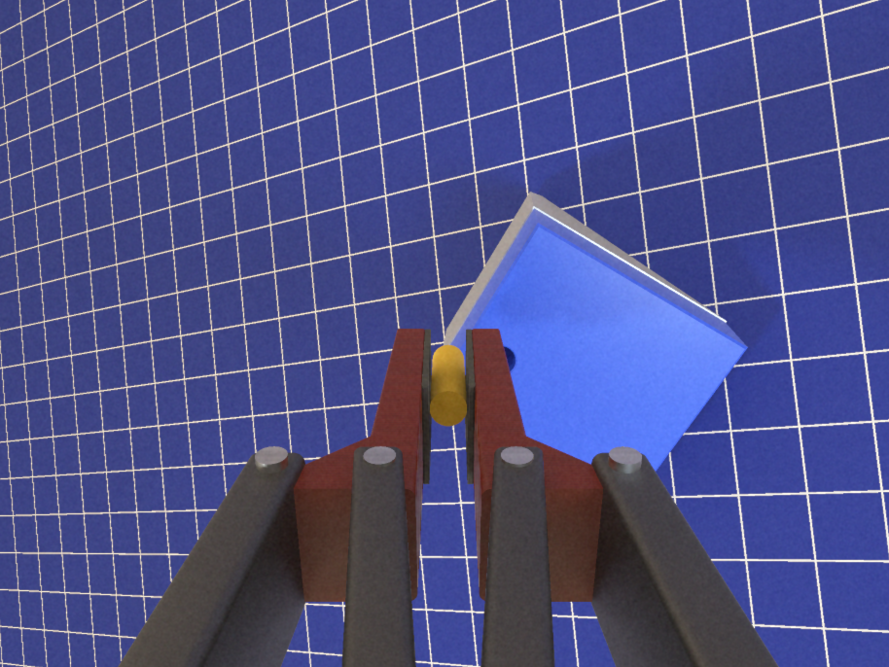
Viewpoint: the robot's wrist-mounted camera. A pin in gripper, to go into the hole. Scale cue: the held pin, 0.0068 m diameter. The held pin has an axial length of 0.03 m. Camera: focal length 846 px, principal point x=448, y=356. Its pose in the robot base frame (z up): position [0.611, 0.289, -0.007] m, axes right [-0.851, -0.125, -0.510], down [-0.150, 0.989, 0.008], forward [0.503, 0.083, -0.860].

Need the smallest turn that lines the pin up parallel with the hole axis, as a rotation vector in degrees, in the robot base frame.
[-1, 3, -2]
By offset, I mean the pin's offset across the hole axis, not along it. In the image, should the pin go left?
No
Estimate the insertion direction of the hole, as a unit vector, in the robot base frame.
[0.48, -0.24, -0.85]
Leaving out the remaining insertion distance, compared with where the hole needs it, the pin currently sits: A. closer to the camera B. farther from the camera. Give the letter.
A
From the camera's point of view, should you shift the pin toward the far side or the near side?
The far side
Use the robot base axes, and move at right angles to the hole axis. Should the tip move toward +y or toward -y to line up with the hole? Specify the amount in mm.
+y, 6 mm
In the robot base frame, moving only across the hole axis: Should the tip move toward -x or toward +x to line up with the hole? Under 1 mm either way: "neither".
-x
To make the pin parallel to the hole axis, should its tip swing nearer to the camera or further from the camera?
Nearer
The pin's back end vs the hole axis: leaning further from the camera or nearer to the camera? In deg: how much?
Nearer, 2°
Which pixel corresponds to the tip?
x=448, y=360
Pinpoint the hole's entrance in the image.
x=500, y=361
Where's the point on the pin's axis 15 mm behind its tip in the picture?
x=448, y=382
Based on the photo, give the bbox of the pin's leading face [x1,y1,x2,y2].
[432, 344, 464, 375]
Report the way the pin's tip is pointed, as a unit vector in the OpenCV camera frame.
[0.00, -0.29, 0.96]
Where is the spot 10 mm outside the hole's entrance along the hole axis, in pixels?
x=500, y=375
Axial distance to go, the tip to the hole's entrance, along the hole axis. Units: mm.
21 mm
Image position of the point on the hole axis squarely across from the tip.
x=500, y=391
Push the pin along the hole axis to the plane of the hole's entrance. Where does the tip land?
x=453, y=332
